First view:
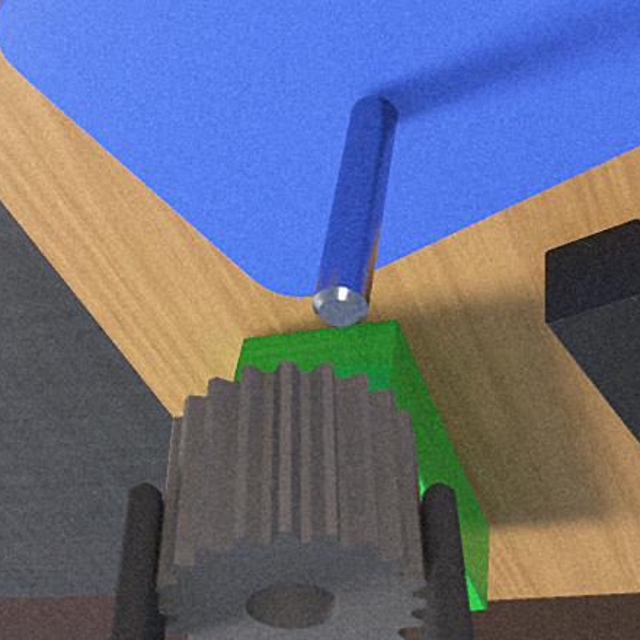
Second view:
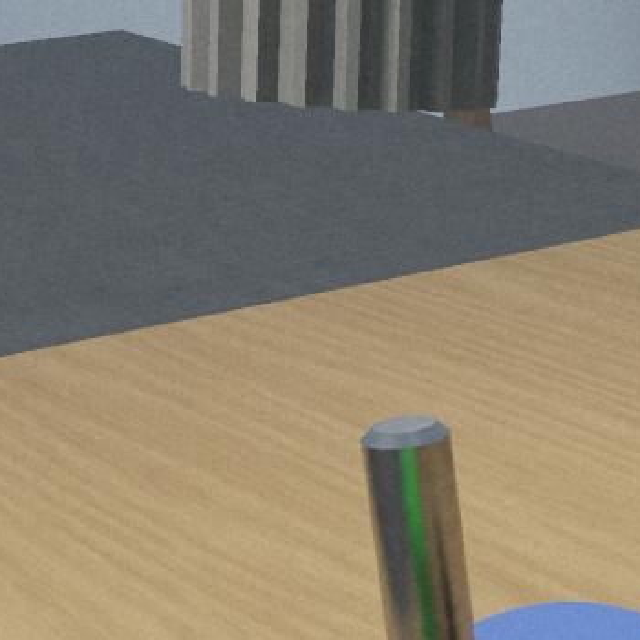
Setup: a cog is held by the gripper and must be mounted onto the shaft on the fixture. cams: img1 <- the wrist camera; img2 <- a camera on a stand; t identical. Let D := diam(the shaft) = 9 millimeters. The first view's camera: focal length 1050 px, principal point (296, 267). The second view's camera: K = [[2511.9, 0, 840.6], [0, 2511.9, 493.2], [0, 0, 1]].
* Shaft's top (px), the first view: (339, 313)
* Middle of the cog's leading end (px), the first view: (293, 439)
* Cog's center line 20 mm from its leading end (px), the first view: (292, 581)
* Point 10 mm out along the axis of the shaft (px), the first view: (330, 362)
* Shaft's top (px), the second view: (403, 423)
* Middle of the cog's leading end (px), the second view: (341, 94)
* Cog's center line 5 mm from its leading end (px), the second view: (342, 43)
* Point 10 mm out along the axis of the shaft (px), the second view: (391, 326)
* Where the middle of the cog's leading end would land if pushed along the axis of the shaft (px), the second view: (380, 399)
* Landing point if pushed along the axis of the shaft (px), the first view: (327, 263)

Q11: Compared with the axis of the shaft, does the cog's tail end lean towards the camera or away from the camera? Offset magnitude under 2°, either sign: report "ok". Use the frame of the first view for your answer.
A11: Towards

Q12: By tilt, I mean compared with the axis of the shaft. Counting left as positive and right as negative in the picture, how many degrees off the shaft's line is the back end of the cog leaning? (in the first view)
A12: -9°

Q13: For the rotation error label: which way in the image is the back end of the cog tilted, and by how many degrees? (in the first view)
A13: Right, 9°

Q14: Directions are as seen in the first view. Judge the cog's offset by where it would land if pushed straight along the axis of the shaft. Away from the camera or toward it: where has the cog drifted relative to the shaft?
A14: Toward it

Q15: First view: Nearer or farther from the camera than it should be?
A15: nearer

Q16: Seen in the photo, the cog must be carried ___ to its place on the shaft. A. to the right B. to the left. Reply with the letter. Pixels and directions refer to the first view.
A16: A

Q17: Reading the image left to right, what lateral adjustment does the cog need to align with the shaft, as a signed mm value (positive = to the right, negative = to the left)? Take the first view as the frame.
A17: +3 mm
